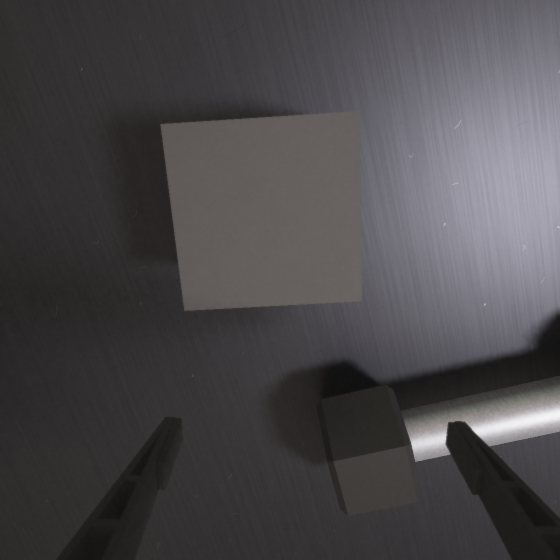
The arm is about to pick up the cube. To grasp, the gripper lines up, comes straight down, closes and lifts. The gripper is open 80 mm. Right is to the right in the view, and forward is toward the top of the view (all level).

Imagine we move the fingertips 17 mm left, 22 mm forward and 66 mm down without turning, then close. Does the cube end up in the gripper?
No

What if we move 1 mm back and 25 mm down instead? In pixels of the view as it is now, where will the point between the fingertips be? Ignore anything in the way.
(309, 391)
